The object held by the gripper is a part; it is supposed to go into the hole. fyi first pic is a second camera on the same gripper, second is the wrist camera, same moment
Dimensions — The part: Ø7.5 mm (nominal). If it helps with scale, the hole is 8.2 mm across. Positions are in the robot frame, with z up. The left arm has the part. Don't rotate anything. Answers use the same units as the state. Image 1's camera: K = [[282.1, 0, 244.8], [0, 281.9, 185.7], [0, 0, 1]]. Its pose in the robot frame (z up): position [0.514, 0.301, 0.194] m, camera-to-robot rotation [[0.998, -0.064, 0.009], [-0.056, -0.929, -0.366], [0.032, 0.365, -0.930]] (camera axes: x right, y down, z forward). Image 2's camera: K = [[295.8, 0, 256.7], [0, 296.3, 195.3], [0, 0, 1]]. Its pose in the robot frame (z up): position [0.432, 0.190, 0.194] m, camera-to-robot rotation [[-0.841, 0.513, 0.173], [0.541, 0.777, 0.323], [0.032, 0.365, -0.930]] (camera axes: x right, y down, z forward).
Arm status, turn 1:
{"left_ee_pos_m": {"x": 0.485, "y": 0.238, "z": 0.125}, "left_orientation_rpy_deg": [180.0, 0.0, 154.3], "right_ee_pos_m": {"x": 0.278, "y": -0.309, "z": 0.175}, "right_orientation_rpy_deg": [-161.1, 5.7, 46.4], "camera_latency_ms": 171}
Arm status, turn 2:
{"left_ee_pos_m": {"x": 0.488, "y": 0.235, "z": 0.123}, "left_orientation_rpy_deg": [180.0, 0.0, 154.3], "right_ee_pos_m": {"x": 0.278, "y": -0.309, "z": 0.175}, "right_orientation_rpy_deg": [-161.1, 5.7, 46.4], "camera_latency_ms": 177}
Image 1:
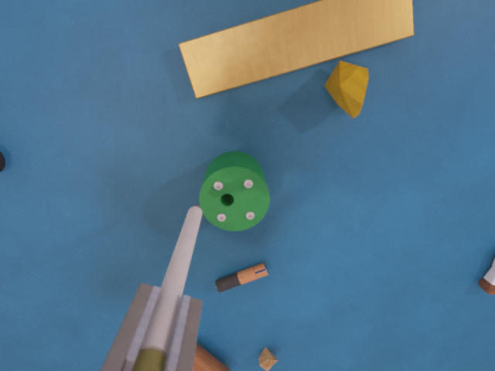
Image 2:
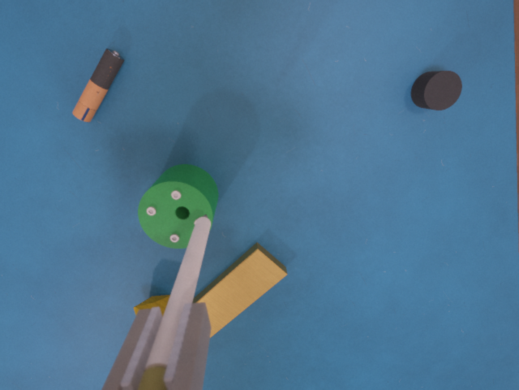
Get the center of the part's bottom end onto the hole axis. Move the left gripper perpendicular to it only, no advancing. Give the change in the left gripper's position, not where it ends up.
{"x": 0.016, "y": -0.004, "z": 0.000}

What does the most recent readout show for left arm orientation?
[180.0, 0.0, 154.3]
